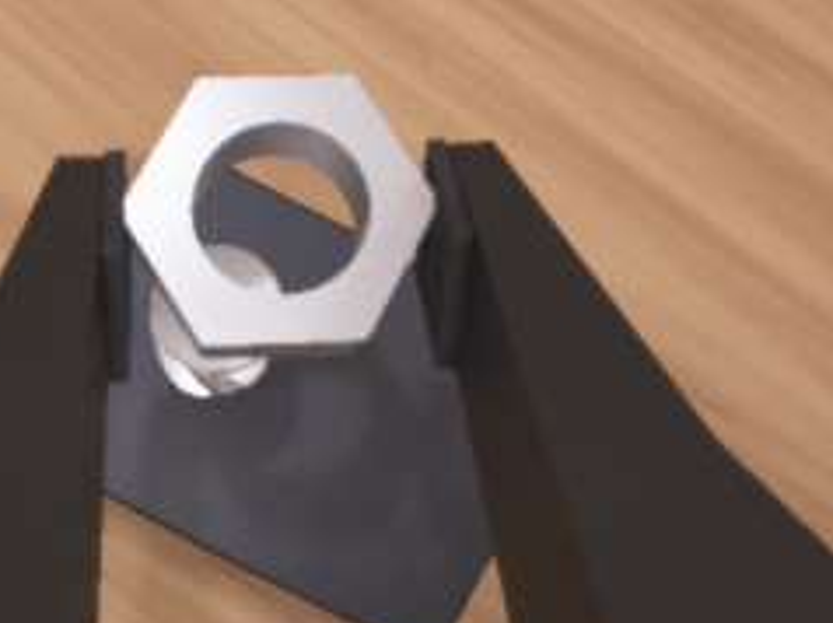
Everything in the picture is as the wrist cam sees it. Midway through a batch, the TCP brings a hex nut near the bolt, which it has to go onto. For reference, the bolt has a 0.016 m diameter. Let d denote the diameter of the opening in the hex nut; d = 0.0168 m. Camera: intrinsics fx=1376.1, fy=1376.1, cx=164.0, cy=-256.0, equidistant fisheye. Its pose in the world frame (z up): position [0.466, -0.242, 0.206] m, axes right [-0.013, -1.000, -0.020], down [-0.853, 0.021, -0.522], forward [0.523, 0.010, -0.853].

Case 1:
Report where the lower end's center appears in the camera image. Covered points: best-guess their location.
[272, 235]

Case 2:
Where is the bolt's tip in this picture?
[217, 308]

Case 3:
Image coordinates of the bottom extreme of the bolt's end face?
[218, 370]

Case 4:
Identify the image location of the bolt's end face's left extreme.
[153, 308]

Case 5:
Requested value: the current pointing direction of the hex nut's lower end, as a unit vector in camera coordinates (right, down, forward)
[0.02, 0.52, 0.85]

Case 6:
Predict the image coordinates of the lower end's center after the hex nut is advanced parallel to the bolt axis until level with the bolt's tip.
[263, 266]

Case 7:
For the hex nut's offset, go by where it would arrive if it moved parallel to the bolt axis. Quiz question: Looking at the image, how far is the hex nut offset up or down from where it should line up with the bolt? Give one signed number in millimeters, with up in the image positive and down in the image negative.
+4.8 mm

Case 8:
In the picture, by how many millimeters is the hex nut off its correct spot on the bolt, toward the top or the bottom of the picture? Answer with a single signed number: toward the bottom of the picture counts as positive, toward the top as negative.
-4.8 mm

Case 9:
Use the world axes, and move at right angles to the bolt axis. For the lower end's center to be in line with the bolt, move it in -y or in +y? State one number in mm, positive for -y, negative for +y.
-5.4

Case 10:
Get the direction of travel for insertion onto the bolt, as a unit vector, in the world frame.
[0.00, 0.00, -1.00]

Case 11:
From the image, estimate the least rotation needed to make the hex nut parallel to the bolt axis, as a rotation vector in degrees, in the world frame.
[0, 0, 0]

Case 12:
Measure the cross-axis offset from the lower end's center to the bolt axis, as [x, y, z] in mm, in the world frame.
[-4.8, 5.4, 0.0]

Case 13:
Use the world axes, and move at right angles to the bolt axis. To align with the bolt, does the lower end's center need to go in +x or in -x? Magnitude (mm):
4.8 mm -x
